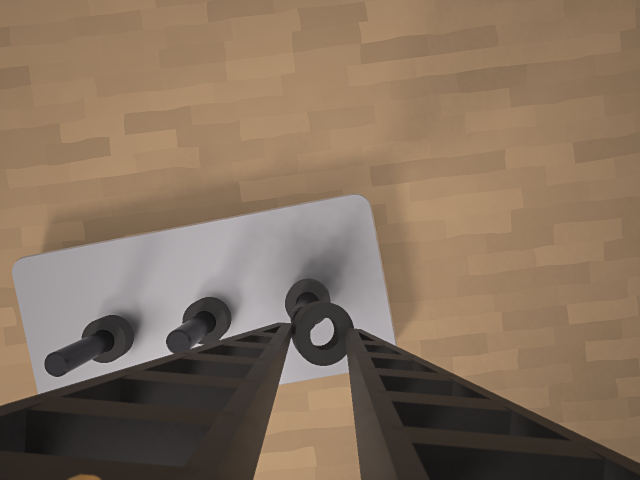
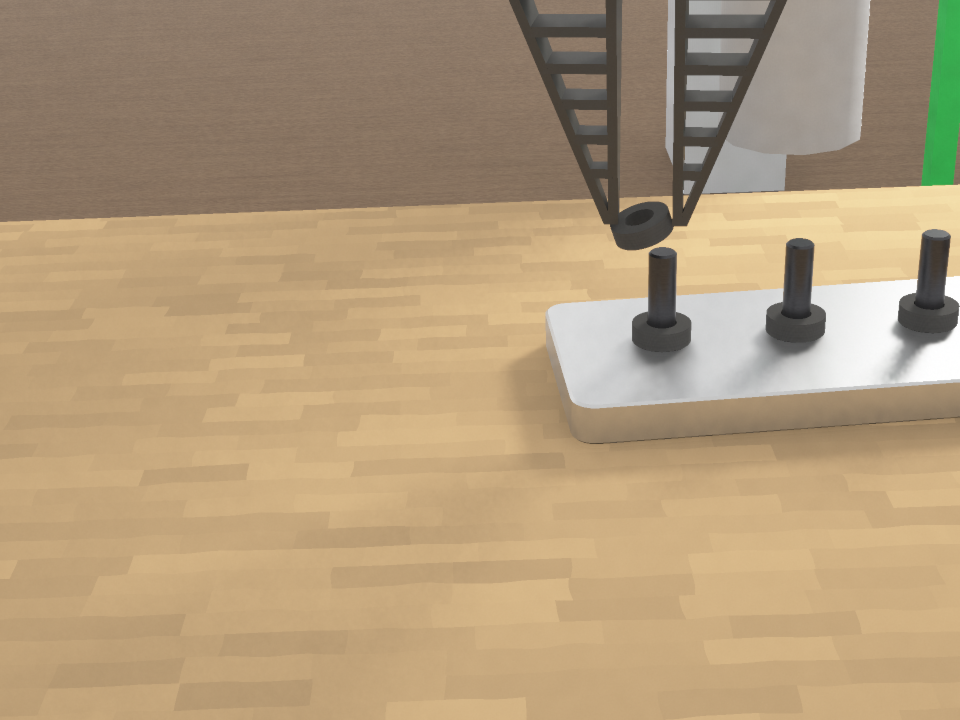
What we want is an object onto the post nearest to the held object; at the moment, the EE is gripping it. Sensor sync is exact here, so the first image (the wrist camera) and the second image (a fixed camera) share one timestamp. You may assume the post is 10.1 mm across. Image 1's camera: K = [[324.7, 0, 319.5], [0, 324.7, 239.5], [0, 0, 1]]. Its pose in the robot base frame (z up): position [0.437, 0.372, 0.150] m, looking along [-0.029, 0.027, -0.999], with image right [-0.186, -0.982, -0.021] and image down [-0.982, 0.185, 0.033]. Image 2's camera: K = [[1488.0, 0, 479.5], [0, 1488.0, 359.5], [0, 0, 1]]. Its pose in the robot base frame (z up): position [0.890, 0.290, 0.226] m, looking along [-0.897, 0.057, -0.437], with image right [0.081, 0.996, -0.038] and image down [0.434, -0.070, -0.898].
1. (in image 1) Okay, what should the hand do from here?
Tilt the object's rear end 16 degrees left and 10 degrees farther from the camera, pivoting on its leading end. Shift the object 6.7 mm left and 1.2 mm closer to the camera. Then guide it straight on.

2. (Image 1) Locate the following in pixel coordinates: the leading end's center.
[319, 330]

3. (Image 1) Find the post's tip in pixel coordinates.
[303, 319]

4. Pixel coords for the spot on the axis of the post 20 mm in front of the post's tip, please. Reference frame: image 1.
[298, 337]

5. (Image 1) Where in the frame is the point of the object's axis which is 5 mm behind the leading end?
[323, 332]

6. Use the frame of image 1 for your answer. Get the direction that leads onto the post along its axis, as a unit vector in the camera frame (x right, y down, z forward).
[0.02, -0.03, 1.00]

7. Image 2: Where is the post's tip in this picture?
[662, 251]

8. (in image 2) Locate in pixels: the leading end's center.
[644, 234]

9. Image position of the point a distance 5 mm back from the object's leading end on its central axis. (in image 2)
[640, 222]

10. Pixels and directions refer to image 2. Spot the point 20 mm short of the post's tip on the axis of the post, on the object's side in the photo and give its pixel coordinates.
[663, 198]

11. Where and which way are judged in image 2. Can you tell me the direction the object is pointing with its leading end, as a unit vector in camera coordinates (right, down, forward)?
[0.35, 0.80, 0.49]

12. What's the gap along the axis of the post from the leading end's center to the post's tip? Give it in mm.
5.6 mm

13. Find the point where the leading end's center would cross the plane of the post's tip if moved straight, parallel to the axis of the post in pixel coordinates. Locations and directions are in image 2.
[644, 249]

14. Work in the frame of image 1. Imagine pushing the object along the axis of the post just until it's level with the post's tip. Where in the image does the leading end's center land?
[320, 325]

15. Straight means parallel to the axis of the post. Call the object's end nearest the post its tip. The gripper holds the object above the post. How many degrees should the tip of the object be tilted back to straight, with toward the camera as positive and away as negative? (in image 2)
+7°

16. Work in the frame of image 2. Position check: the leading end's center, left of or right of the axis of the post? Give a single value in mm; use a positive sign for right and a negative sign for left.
-6.4

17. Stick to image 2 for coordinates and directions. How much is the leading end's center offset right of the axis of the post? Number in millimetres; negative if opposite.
-6.4
